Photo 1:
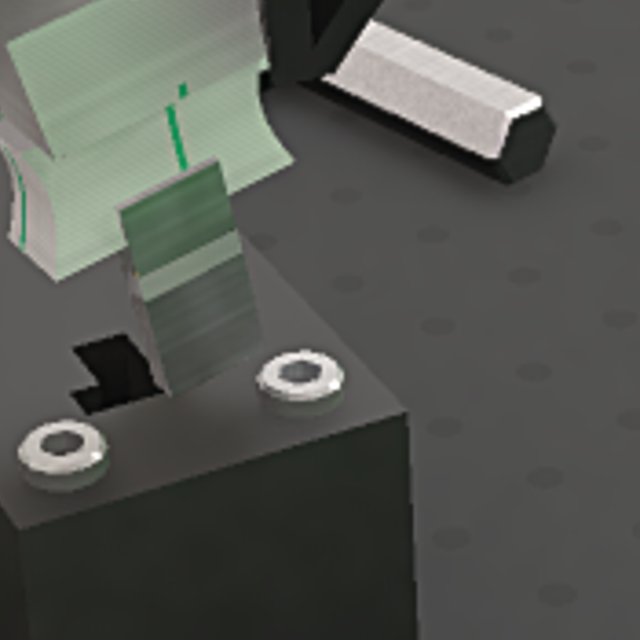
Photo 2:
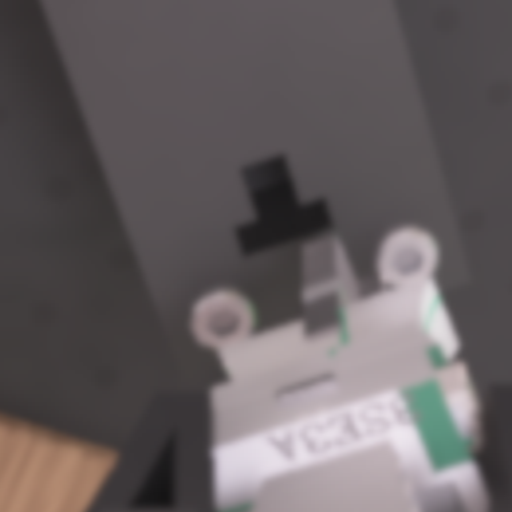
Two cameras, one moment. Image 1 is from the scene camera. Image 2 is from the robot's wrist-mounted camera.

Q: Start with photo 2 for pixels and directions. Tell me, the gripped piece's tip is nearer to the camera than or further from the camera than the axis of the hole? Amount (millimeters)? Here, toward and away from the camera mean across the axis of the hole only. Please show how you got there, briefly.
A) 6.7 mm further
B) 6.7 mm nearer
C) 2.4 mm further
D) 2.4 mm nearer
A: Photo 2: tip at (334, 272), hole at (275, 202)
Photo 1: tip at (192, 352), hole at (121, 368)
Let g be the gap along the axis, d the offset away from photo 2's camera, and s the offset to the right in photo 2
s ≈ 2.8 mm
In photo 2 it looks 7.8 mm out along the axis: 0.45 g + 0.89 d - 0.02 s = 7.8
In photo 1 it looks 0.7 mm out along the axis: 0.85 g - 0.5 d + 0.2 s = 0.7
Solving: g = 4.1 mm, d = 6.7 mm
Final answer: A

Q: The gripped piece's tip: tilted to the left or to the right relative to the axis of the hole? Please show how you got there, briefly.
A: Tip at (334, 272)
30 mm back along its center line: (343, 473)
If it were straight, that would be at (406, 460)
The difference has a component of 64.0 px to the left
At about 13.72 px/mm, that's 64.0 / 13.72 = 4.7 mm
Its back end leans asin(4.7 / 30) = 9° that way, so its tip points to the right
Final answer: Right
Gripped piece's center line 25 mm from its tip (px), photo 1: (110, 45)
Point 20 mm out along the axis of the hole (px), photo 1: (98, 120)
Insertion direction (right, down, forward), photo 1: [0.08, 0.89, 0.46]
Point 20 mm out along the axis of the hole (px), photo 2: (312, 308)
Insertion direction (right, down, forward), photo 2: [-0.07, -0.26, 0.96]
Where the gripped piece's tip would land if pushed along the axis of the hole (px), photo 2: (326, 252)
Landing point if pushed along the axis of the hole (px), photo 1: (196, 402)

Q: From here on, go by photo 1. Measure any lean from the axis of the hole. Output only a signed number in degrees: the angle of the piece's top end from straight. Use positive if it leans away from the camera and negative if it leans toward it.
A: -2
